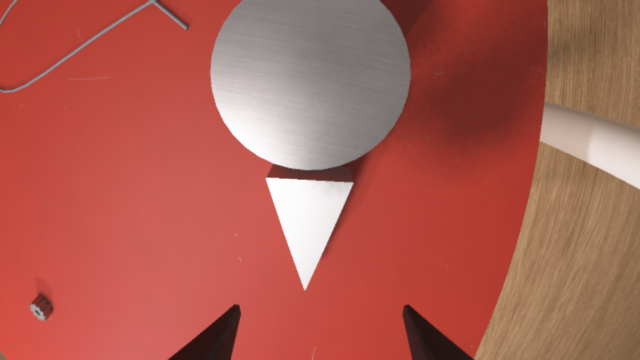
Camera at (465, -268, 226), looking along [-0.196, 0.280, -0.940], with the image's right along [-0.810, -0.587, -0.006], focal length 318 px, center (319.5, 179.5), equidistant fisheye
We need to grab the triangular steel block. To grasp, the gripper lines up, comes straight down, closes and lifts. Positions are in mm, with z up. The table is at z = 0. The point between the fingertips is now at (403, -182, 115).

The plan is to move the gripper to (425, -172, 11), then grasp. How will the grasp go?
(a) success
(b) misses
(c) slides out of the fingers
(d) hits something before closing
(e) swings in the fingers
a

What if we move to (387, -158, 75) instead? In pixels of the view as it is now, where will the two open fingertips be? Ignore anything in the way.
(258, 299) and (382, 300)

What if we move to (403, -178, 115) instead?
(236, 312) and (397, 313)
